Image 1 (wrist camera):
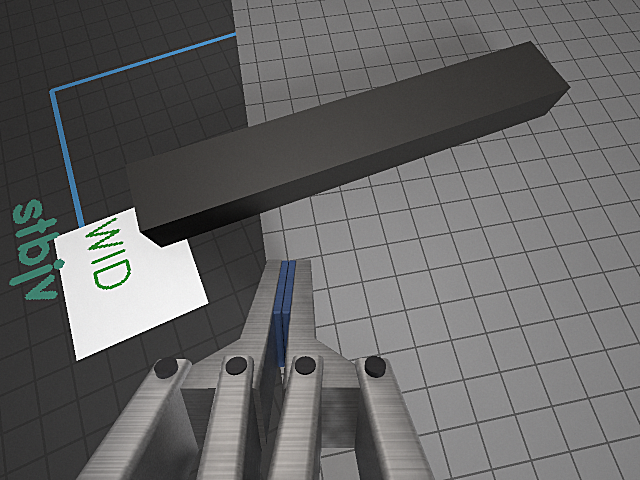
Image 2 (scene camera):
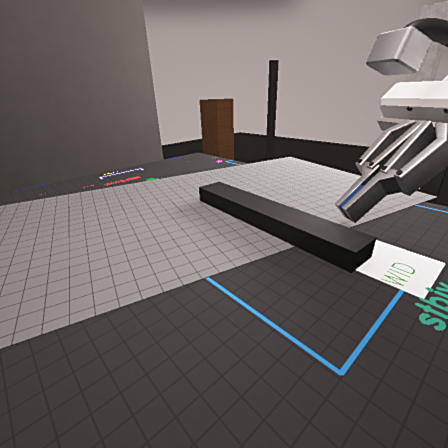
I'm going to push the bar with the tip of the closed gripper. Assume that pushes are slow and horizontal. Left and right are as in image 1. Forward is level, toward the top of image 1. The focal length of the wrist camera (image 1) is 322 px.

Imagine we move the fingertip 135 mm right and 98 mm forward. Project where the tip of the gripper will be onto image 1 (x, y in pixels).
[580, 83]

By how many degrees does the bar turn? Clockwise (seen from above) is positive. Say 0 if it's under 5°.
0
